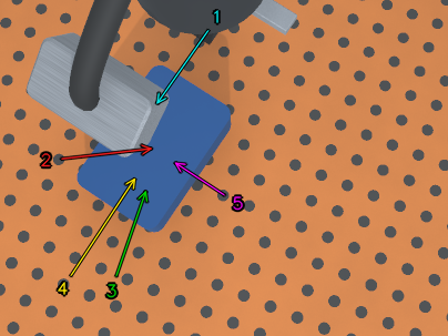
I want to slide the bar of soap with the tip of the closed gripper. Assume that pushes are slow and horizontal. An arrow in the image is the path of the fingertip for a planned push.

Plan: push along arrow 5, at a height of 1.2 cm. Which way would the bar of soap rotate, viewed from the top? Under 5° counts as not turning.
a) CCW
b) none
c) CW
b
